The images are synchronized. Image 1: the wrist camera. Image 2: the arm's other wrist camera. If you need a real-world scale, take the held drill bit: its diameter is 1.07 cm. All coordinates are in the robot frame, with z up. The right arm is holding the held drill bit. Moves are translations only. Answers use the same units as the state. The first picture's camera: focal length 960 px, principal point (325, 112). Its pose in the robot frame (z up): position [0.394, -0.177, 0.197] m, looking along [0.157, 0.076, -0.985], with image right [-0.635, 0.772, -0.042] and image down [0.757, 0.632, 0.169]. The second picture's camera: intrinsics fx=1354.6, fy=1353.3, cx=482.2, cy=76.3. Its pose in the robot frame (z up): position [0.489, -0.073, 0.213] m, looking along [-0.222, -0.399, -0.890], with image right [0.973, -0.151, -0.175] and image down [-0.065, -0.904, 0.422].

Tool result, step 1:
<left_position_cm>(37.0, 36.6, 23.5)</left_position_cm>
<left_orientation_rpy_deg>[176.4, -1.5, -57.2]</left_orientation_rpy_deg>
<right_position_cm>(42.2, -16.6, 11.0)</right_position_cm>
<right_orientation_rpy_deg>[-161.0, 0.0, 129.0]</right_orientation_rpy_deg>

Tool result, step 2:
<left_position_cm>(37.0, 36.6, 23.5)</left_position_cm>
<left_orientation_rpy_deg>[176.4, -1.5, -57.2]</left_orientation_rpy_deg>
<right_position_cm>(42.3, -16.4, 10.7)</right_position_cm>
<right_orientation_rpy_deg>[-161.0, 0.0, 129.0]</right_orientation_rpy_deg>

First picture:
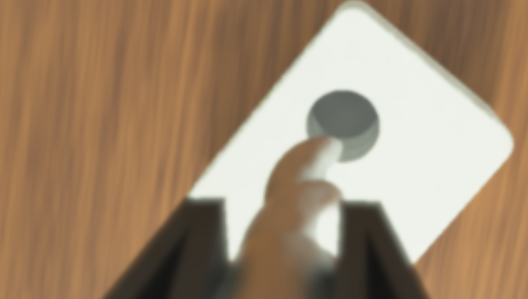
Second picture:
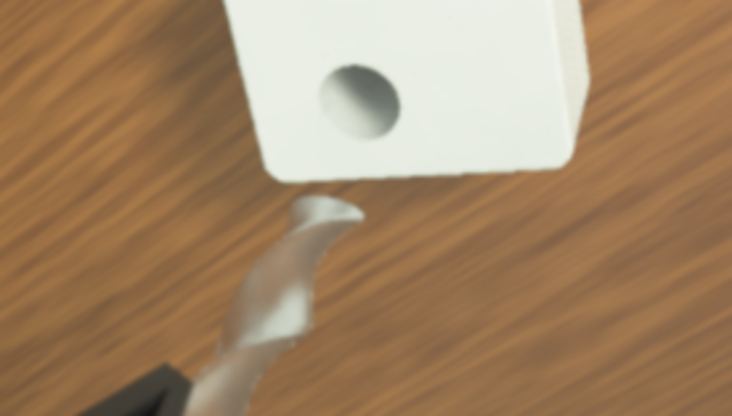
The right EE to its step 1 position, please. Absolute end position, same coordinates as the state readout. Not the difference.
(42.2, -16.6, 11.0)
